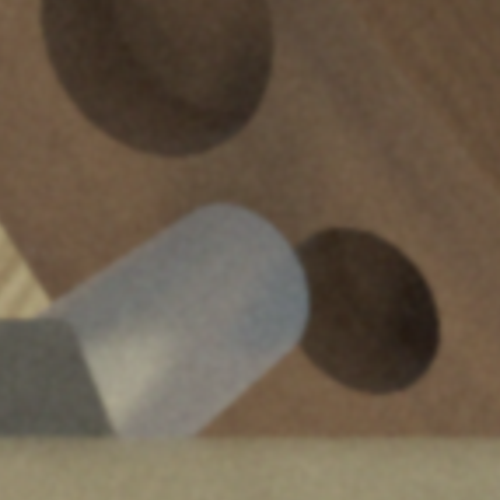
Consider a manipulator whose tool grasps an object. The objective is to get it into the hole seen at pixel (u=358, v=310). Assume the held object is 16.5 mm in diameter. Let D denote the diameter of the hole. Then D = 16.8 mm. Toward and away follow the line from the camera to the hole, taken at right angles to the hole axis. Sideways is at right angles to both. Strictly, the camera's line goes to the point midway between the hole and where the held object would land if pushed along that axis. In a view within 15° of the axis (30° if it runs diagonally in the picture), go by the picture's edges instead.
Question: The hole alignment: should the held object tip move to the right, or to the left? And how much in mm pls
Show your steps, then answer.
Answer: Tip at [235, 283], hole at [358, 310]
Gap along the axis ≈ 0.6 mm
Pushed straight in, it lands at [237, 281]
Its miss has a component of 106.5 px to the left
Scale that way ≈ 10.51 px/mm
Offset = 106.5 / 10.51 = 10.1 mm
So: Right, 10.1 mm
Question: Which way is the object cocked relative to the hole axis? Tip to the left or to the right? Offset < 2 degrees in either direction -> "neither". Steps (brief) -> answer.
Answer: Tip at [235, 283]
20 mm back along its center line: [142, 354]
If it were straight, that would be at [152, 359]
The difference has a component of 10.9 px to the left
At about 11.28 px/mm, that's 10.9 / 11.28 = 1.0 mm
Its tail end leans asin(1.0 / 20) = 3° that way, so its tip points to the right
So: Right
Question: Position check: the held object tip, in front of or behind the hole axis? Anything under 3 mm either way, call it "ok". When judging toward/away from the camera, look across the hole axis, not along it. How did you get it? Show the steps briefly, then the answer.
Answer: Tip at [235, 283], hole at [358, 310]
Gap along the axis ≈ 0.6 mm
Pushed straight in, it lands at [237, 281]
Its miss has a component of 71.6 px away from the viewer
Scale that way ≈ 8.3 px/mm
Offset = 71.6 / 8.3 = 8.6 mm
So: Behind
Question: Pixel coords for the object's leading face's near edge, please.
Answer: [281, 235]
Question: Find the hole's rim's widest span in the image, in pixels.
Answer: 182 px
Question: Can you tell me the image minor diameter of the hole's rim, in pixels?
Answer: 142 px
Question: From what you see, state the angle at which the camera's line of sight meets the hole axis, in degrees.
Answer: 30 degrees
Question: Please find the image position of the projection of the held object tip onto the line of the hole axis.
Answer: [356, 312]
